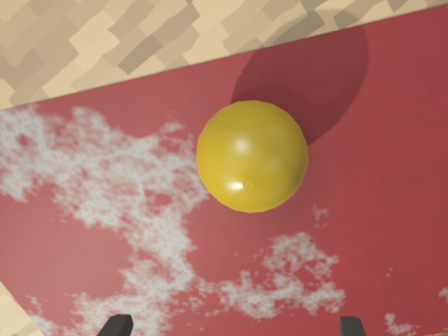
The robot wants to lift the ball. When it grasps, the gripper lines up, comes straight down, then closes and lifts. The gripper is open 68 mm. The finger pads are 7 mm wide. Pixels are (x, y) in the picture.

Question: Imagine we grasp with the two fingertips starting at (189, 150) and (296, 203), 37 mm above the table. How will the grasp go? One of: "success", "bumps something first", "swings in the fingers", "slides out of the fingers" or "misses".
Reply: success
